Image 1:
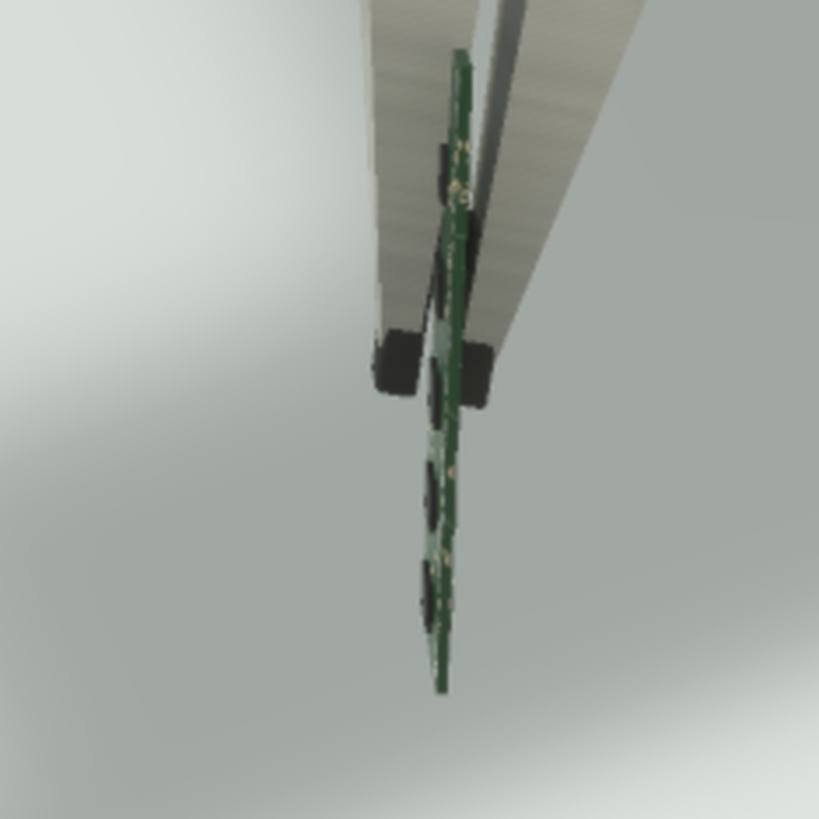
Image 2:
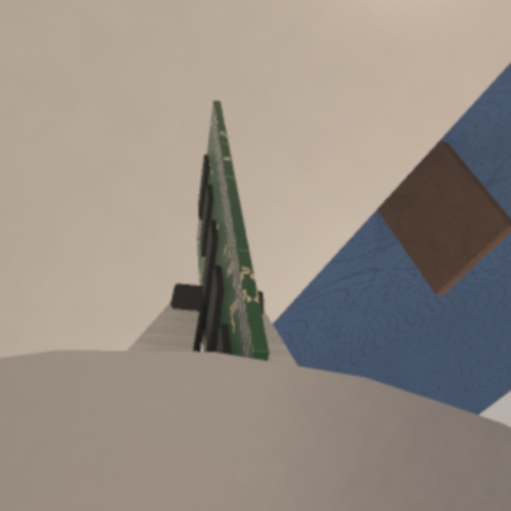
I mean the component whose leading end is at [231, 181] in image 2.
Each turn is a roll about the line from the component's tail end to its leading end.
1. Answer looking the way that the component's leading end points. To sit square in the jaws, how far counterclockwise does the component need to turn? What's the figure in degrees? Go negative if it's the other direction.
+6

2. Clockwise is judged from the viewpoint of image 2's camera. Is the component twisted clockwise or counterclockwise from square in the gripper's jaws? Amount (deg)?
counterclockwise, 6°

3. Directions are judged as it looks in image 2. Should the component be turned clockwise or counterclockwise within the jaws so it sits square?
clockwise

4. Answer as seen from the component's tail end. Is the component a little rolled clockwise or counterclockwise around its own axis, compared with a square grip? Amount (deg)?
clockwise, 6°

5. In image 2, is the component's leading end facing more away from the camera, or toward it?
toward
